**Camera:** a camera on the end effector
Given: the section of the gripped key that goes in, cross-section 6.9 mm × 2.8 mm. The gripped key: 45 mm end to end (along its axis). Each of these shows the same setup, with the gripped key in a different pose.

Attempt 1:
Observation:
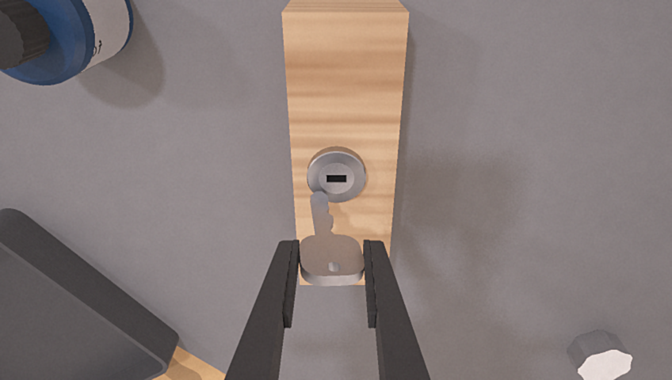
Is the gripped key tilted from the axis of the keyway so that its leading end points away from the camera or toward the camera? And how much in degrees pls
Toward, 0.1°

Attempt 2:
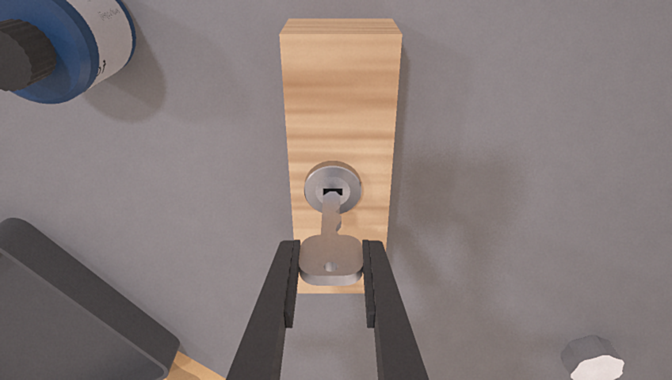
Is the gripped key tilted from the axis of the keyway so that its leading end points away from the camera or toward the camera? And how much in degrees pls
0.0°

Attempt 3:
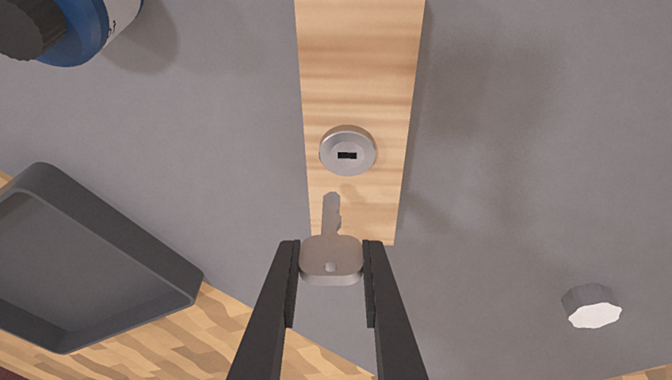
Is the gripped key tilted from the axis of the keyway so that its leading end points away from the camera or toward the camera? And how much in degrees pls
Away, 11.5°

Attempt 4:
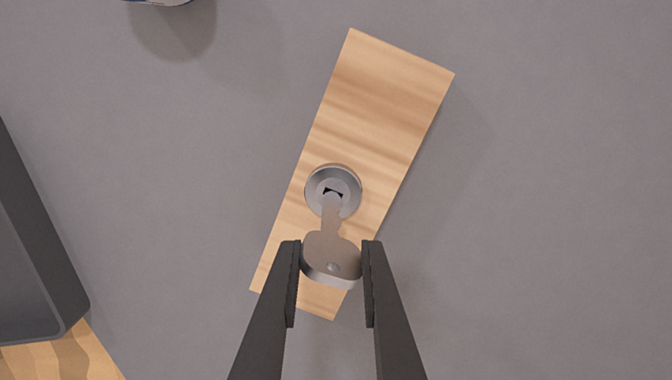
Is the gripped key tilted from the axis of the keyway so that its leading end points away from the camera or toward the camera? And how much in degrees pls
Toward, 9.4°

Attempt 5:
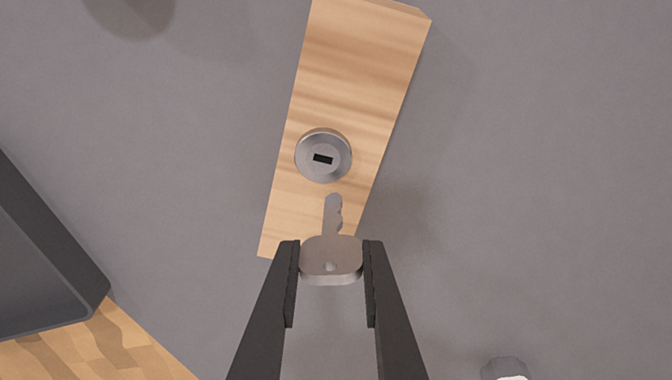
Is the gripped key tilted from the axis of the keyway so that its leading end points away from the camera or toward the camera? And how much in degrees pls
Away, 0.5°

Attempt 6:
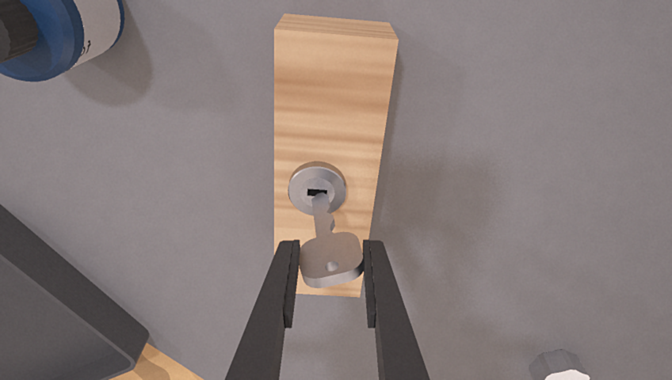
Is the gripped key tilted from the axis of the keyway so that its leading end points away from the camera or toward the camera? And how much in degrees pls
Away, 1.9°

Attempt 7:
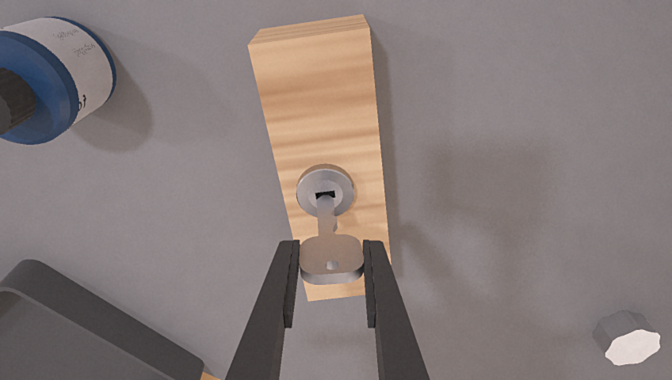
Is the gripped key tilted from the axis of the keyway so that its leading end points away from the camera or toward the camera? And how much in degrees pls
Away, 2.0°

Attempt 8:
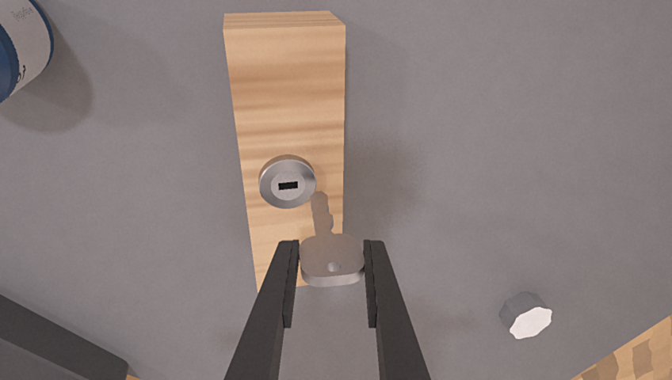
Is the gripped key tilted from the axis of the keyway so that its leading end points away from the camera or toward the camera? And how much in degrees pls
Away, 0.7°
